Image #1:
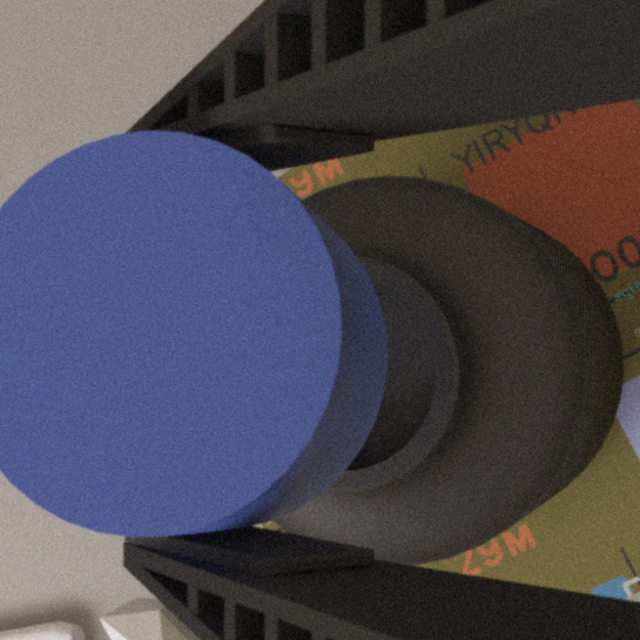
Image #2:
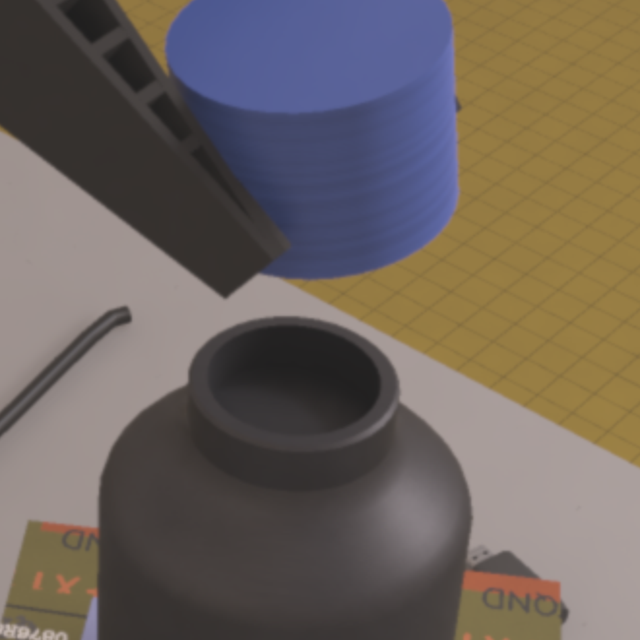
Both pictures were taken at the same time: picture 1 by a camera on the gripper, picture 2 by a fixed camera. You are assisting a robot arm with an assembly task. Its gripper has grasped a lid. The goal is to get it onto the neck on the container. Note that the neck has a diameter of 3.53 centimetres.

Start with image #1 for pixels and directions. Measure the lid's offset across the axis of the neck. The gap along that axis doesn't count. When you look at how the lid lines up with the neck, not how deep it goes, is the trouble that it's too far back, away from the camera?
Yes
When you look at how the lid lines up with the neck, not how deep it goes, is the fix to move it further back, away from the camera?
No
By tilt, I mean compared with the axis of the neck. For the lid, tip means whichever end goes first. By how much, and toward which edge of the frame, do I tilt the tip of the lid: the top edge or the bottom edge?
5° toward the top edge
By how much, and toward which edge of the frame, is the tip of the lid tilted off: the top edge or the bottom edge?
5° toward the bottom edge
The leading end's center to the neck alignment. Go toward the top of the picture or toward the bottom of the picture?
Down
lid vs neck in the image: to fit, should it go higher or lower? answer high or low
low
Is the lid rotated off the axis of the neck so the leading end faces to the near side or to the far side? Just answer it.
Far side
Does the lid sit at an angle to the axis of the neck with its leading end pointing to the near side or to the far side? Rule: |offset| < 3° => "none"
Far side
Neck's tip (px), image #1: x=339, y=373
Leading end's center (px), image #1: x=218, y=358
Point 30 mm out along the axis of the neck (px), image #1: x=273, y=376
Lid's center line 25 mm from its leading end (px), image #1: x=154, y=336
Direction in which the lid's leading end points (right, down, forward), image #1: [0.28, 0.10, 0.96]
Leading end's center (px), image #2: x=320, y=197
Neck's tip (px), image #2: x=293, y=378
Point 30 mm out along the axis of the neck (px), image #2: x=305, y=231
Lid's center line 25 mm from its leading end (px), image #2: x=309, y=59
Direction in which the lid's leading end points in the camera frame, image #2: [0.14, 0.79, 0.60]
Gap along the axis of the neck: 39.6 mm
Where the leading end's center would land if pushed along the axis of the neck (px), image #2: x=304, y=394
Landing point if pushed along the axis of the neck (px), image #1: x=314, y=356
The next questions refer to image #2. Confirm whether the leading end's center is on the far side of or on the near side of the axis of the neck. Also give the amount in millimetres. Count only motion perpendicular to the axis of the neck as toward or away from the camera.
Near side, 4.0 mm
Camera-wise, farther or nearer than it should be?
Nearer
